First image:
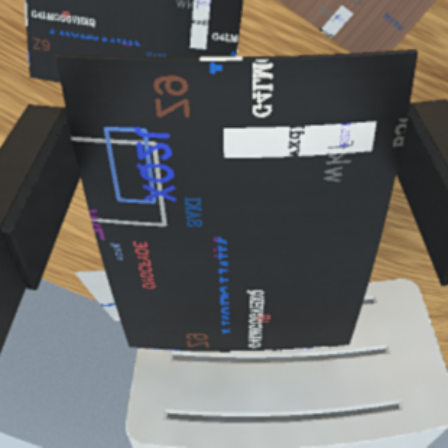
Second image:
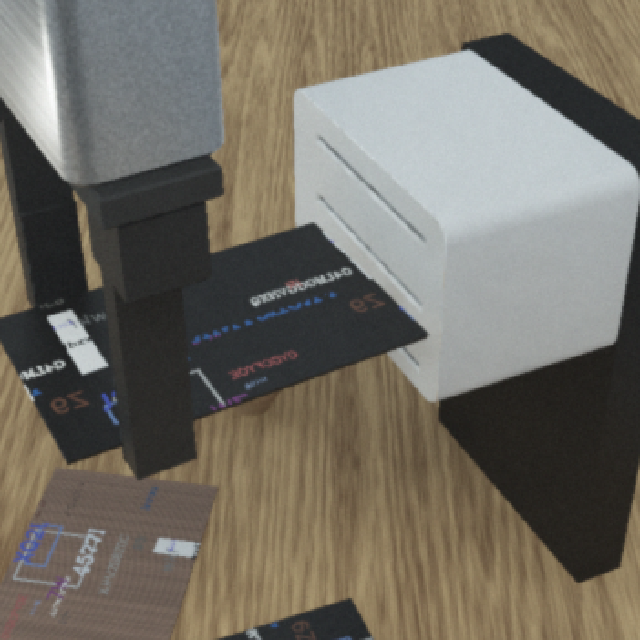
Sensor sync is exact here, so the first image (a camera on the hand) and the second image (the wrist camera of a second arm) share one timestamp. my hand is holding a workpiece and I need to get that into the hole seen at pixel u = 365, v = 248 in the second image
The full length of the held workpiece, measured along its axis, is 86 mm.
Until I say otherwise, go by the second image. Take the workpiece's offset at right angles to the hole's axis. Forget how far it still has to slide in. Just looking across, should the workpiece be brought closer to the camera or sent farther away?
farther away
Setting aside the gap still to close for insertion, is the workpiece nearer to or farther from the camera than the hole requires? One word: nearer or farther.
nearer
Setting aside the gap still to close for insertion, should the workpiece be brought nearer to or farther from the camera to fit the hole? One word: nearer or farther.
farther
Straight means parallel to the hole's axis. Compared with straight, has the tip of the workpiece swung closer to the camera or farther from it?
farther
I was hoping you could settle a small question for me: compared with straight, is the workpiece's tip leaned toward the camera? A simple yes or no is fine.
No
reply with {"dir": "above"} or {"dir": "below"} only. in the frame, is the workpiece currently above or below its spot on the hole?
{"dir": "below"}
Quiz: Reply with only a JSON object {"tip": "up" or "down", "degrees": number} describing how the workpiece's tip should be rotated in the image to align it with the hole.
{"tip": "down", "degrees": 2.0}
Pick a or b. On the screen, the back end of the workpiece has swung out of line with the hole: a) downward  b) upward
a
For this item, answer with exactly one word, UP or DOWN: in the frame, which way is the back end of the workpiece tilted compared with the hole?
DOWN
